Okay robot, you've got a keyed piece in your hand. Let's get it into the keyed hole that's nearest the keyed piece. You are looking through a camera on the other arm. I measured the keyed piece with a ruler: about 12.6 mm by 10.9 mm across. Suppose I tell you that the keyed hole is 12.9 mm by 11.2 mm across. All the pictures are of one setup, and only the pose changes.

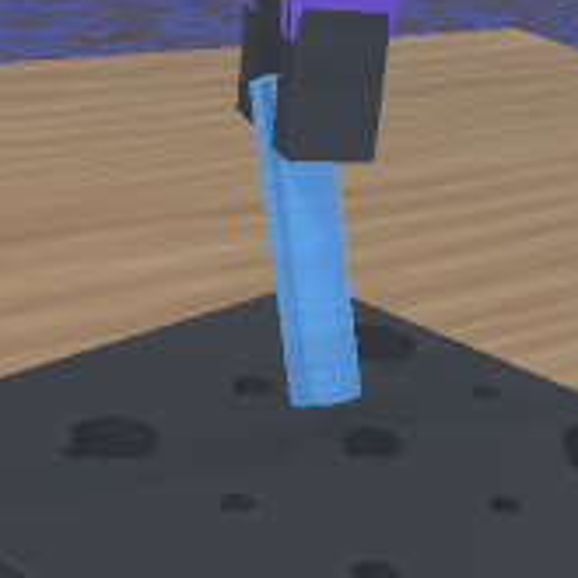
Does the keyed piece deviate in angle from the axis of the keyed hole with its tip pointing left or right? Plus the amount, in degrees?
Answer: right, 13 degrees
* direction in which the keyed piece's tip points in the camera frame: [0.10, 0.91, 0.40]
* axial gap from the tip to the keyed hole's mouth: 7.3 mm

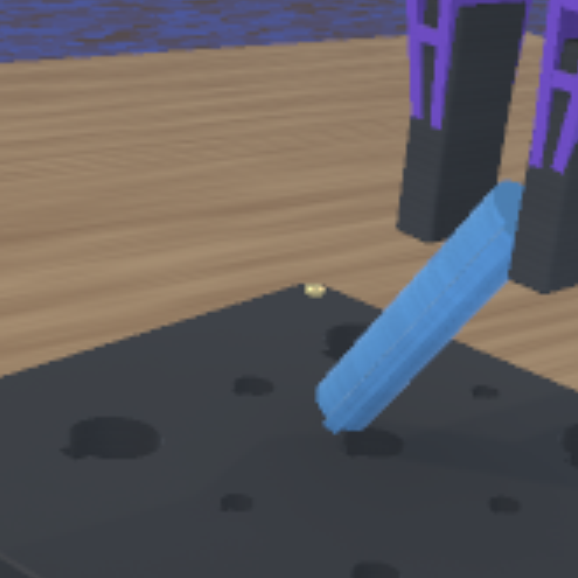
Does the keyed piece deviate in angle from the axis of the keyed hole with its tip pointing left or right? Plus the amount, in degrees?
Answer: left, 26 degrees
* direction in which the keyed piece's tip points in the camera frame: [-0.52, 0.46, 0.72]
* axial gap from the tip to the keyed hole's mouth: 5.7 mm

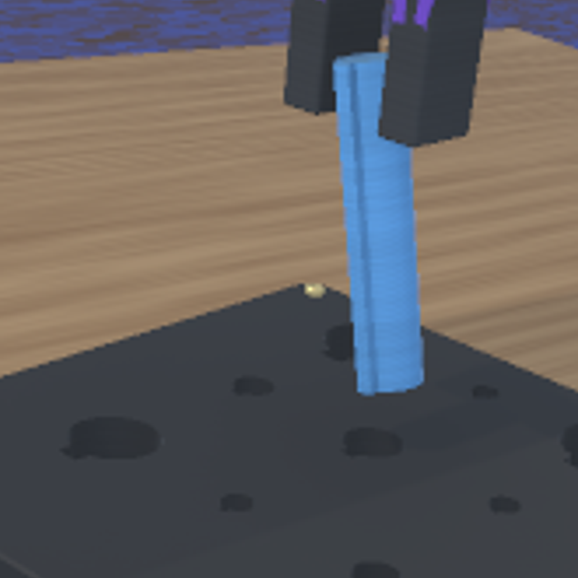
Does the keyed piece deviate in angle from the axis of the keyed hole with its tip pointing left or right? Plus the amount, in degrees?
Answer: right, 11 degrees
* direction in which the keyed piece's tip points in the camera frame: [0.06, 0.90, 0.44]
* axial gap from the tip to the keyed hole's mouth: 11.5 mm

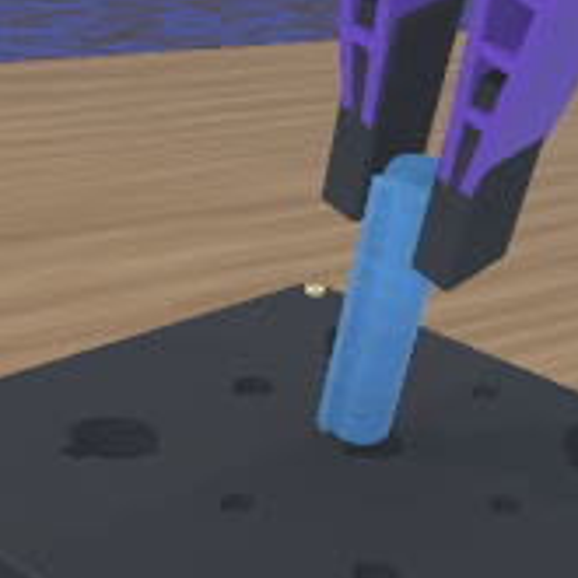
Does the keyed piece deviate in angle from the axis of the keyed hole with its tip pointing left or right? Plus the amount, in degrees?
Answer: left, 5 degrees
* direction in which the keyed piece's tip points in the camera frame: [-0.19, 0.59, 0.78]
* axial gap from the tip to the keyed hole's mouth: 3.1 mm

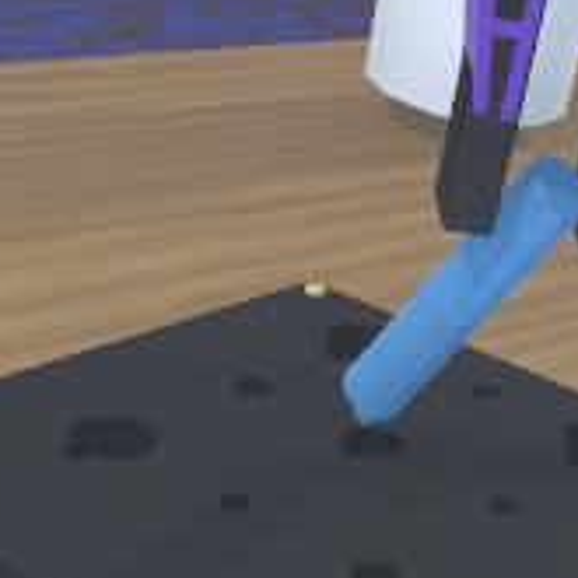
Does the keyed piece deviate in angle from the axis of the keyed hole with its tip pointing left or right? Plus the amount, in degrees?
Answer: left, 27 degrees
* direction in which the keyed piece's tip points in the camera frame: [-0.54, 0.50, 0.68]
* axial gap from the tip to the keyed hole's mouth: 10.1 mm

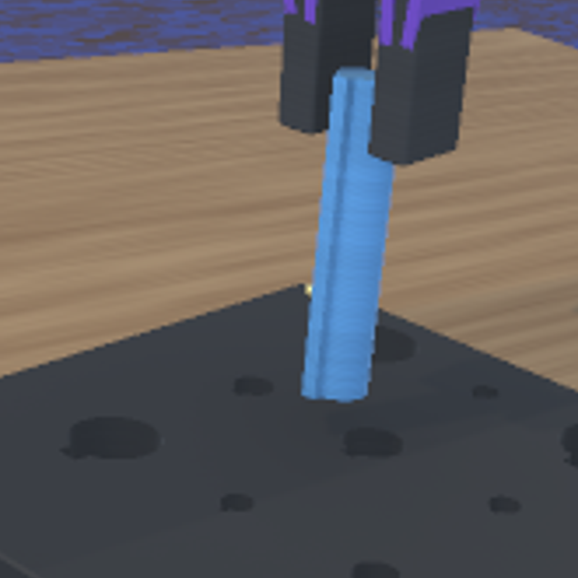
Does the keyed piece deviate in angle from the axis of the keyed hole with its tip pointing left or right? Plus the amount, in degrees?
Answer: 0 degrees
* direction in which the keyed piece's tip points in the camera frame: [-0.12, 0.89, 0.45]
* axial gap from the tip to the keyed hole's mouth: 7.2 mm

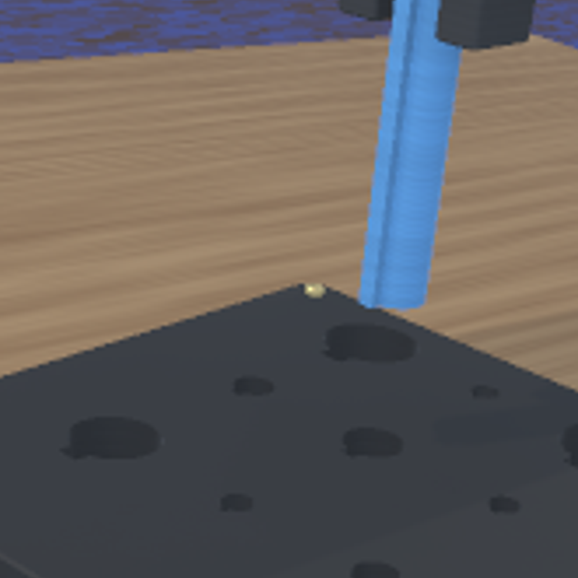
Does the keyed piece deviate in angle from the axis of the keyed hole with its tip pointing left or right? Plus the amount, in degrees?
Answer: 0 degrees
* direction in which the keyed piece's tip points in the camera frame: [-0.12, 0.85, 0.52]
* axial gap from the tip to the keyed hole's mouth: 26.8 mm

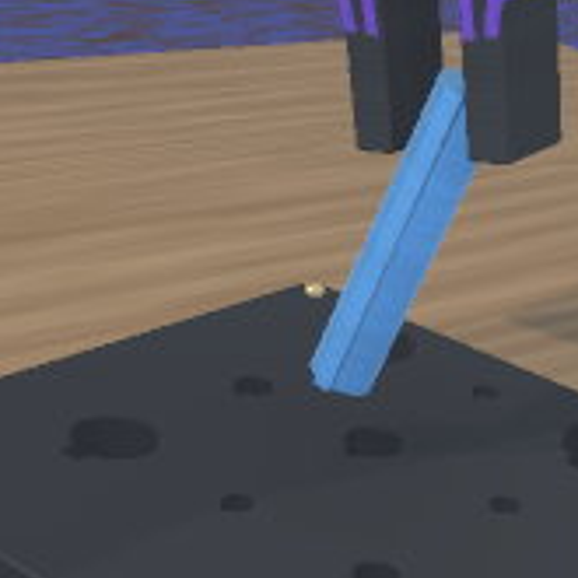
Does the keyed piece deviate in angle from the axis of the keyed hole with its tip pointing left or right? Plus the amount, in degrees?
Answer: left, 16 degrees
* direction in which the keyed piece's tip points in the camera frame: [-0.39, 0.75, 0.53]
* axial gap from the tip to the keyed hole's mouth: 12.7 mm
